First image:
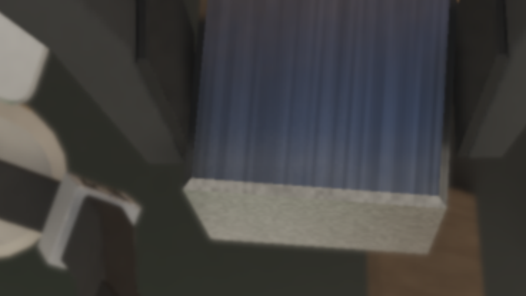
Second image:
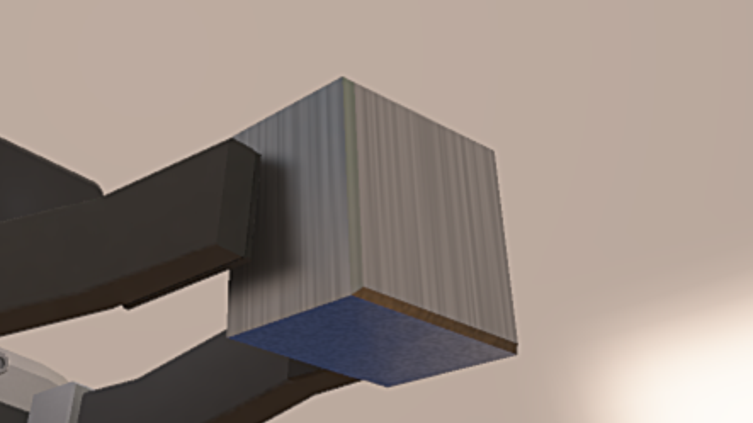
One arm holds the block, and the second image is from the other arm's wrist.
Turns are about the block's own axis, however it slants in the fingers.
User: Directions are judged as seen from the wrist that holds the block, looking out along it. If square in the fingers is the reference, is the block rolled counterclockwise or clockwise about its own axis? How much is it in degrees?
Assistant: 5.6 deg clockwise

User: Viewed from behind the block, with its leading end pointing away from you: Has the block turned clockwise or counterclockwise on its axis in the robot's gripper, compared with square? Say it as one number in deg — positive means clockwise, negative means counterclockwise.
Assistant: 5.6
